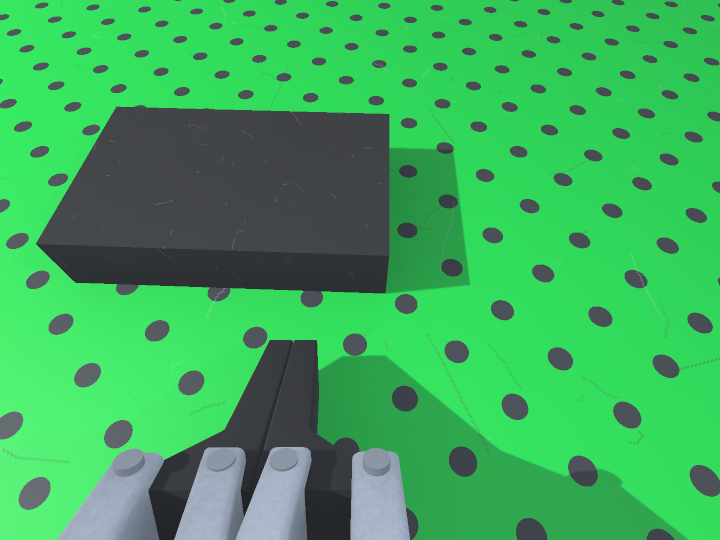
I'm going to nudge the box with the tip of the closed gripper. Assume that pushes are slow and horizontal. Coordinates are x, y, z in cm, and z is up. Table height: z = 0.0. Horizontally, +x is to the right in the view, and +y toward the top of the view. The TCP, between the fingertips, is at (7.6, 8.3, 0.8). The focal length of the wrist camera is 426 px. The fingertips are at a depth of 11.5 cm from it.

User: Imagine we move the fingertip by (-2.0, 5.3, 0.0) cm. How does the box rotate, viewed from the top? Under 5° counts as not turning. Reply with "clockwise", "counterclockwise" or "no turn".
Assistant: no turn
